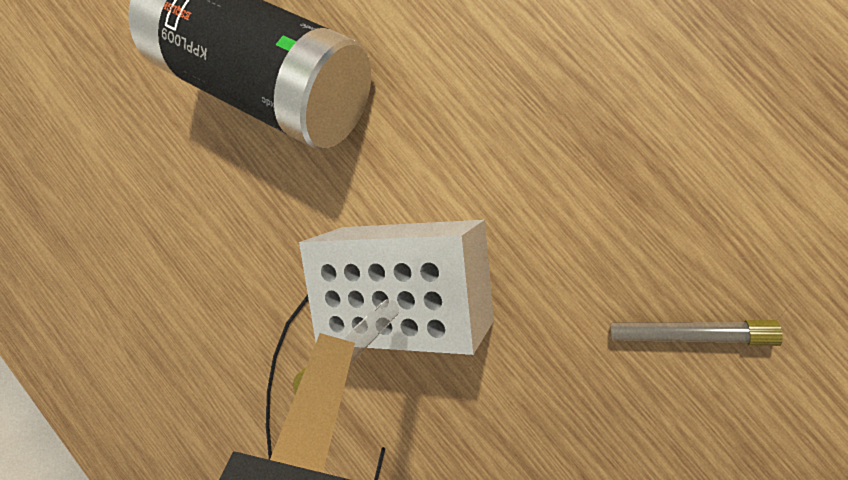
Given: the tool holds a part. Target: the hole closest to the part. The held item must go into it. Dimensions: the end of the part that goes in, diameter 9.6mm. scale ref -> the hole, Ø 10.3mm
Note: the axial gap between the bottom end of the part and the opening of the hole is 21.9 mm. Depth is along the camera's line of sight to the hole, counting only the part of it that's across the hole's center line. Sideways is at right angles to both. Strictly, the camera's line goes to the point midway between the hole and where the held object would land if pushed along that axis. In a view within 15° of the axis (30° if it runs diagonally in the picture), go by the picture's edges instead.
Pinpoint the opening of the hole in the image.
[405, 300]
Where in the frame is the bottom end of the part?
[390, 308]
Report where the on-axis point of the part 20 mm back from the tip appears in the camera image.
[373, 324]
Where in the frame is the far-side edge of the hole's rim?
[399, 305]
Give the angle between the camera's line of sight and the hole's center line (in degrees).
31
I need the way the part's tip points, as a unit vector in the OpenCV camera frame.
[0.30, -0.22, 0.93]
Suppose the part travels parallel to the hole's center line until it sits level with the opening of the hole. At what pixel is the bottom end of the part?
[408, 293]
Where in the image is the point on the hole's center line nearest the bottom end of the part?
[387, 315]
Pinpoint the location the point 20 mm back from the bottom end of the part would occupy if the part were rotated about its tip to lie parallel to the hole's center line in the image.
[370, 323]
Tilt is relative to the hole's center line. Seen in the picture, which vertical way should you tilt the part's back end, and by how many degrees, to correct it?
Up, 3°
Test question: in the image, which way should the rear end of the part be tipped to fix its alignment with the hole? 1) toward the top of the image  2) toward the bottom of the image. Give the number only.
1
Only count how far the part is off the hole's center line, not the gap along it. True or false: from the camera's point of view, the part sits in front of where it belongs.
True
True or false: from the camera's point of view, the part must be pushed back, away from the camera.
True
